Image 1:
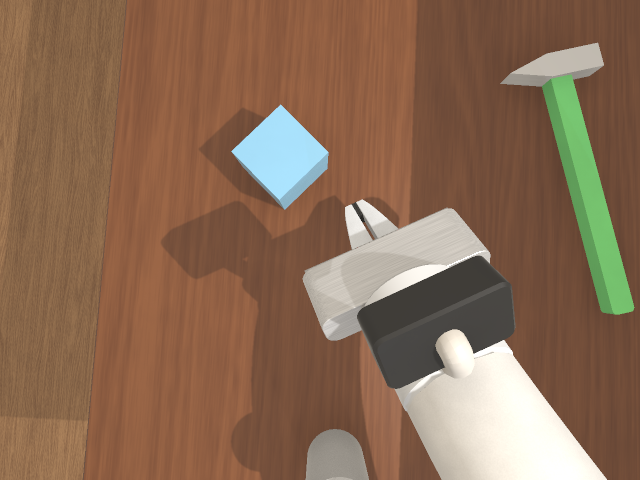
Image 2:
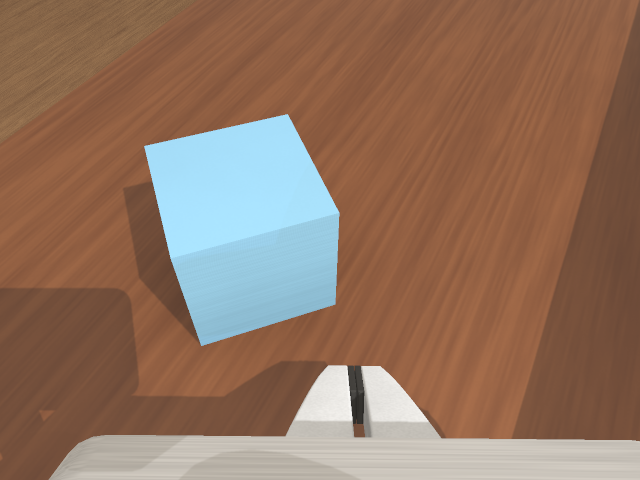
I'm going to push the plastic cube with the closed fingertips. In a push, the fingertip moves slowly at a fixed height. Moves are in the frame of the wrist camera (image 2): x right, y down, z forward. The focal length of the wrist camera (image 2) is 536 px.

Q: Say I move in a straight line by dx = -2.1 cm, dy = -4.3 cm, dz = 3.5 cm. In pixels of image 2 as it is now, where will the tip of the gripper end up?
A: [291, 243]

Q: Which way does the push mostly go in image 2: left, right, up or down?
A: up

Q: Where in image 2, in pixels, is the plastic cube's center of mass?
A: [244, 229]

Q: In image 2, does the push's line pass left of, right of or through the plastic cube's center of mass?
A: Right of it

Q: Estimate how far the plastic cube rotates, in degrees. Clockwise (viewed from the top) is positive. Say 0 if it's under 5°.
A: -10

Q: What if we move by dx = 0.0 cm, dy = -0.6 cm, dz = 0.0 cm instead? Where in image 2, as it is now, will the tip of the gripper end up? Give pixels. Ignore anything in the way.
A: [353, 360]

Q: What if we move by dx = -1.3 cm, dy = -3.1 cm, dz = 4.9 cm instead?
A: [314, 273]

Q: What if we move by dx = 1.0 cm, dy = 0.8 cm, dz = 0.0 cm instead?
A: [386, 405]

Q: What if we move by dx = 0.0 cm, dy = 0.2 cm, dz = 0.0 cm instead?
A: [353, 385]
